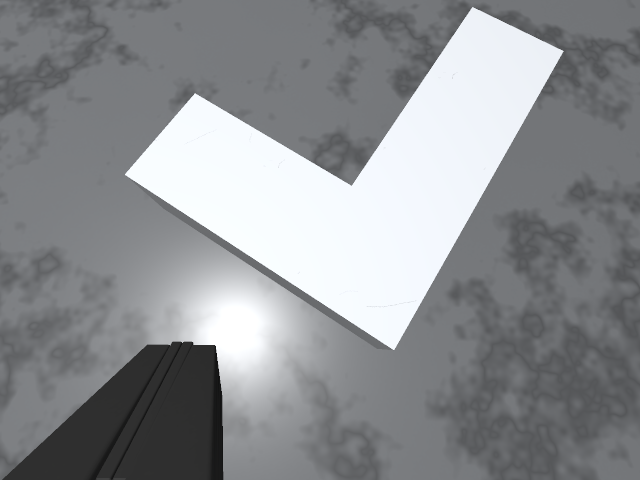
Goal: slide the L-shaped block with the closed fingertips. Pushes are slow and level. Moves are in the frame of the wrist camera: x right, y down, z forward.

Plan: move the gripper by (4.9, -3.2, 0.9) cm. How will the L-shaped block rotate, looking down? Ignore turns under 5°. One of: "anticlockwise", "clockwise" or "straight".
anticlockwise

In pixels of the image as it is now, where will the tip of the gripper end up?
(382, 238)

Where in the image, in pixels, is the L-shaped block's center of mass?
(365, 183)

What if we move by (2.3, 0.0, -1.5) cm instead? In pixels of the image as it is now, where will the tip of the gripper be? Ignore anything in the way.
(272, 393)
